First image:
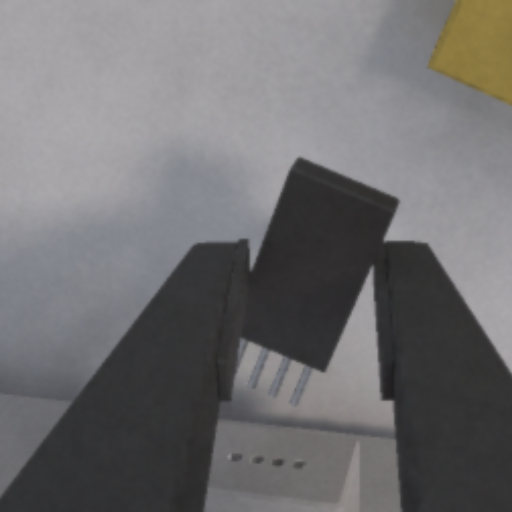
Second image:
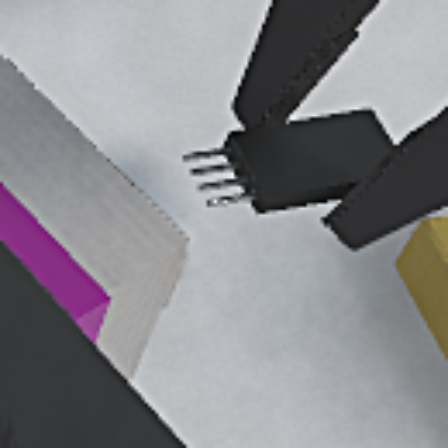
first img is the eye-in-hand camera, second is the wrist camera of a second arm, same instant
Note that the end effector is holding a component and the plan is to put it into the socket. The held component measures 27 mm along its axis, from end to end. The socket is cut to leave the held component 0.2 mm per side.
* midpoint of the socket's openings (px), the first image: (267, 460)
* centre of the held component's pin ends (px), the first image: (262, 390)
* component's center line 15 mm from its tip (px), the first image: (306, 281)
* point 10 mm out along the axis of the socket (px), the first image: (264, 390)
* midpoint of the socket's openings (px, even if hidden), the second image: (124, 226)
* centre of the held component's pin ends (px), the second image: (196, 180)
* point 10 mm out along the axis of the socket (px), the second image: (183, 191)
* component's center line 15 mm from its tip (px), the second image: (303, 162)
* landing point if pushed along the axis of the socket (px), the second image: (129, 219)
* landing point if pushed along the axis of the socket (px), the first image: (265, 470)

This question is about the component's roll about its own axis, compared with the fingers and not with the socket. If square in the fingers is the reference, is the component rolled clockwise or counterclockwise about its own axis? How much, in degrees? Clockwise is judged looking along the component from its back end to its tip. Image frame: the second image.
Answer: 12° clockwise

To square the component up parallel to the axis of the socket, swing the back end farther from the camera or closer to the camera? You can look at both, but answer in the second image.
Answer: farther

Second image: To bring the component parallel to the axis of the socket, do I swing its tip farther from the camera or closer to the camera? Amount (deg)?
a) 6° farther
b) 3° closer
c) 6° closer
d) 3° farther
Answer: c

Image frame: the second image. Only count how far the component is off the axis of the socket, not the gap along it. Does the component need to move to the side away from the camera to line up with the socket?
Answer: Yes

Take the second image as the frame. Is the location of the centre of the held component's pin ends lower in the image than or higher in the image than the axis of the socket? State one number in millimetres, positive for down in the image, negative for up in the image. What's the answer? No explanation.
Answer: -0.4

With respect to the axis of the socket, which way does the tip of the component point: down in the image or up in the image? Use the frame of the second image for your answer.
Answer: up

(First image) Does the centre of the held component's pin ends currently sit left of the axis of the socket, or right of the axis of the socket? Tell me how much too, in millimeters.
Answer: 0.2 mm left
